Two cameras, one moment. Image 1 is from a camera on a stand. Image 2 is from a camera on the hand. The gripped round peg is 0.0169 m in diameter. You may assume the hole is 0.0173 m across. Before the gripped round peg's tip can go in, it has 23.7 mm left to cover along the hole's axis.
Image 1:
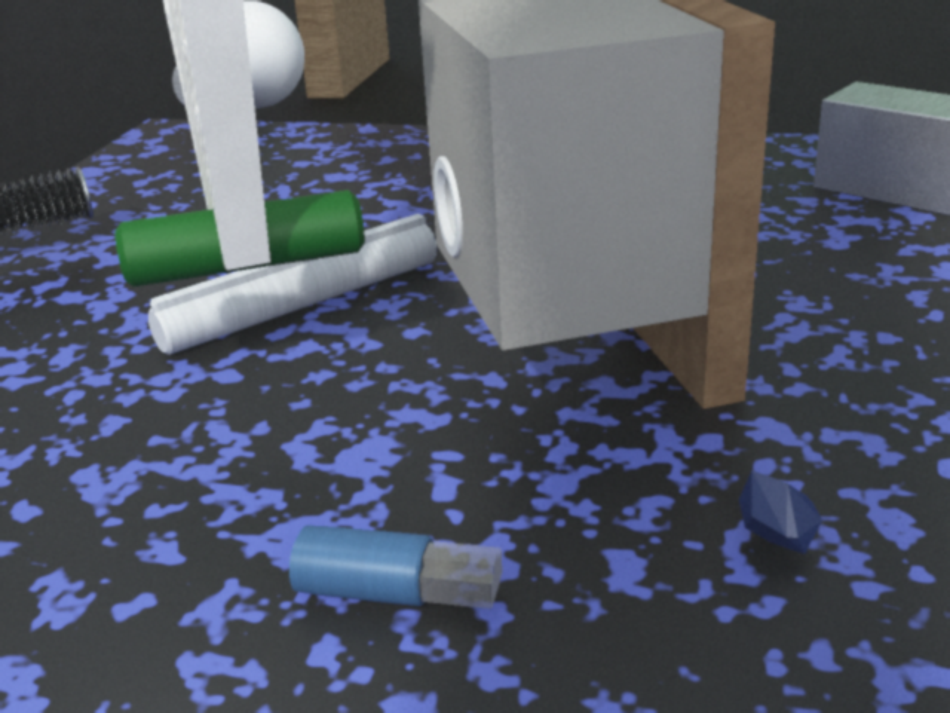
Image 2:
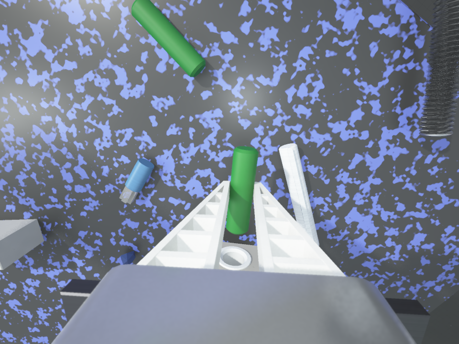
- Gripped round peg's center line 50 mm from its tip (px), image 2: (244, 166)
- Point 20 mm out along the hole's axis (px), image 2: (236, 234)
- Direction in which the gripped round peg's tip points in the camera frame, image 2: [-0.09, 0.95, 0.29]
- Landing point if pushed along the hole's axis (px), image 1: (445, 207)
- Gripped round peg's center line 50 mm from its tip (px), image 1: (170, 248)
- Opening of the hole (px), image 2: (233, 256)
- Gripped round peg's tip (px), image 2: (236, 229)
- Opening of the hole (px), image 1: (445, 207)
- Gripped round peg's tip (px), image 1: (360, 220)

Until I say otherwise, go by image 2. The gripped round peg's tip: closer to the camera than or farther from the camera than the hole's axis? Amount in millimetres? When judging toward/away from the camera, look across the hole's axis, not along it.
Farther, 0.1 mm
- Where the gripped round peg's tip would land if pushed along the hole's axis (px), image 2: (233, 256)
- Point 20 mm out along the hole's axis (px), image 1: (373, 218)

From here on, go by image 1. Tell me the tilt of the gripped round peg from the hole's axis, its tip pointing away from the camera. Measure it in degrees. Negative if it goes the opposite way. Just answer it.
0.0
